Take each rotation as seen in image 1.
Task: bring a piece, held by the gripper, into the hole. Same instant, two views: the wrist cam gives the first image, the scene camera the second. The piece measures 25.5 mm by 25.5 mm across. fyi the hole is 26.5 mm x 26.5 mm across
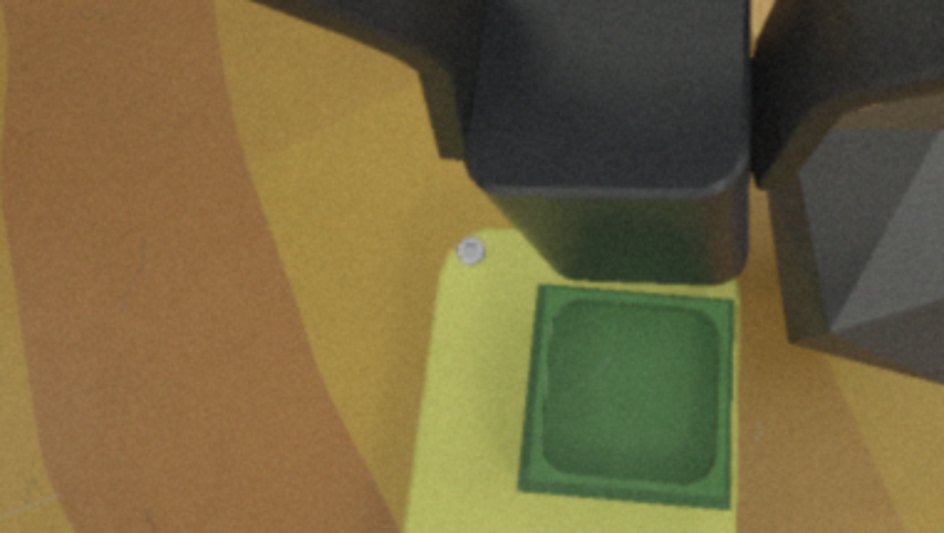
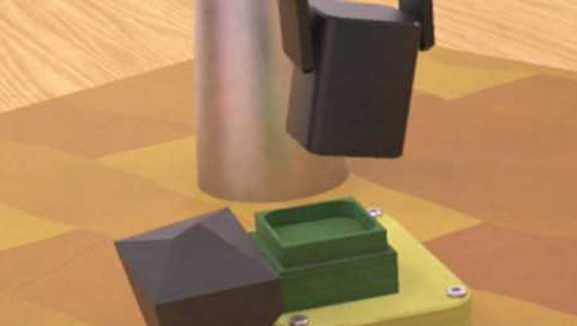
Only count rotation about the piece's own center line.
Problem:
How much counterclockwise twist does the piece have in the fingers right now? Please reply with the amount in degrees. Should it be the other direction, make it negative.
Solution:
0
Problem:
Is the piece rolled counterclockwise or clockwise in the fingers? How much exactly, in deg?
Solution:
0°
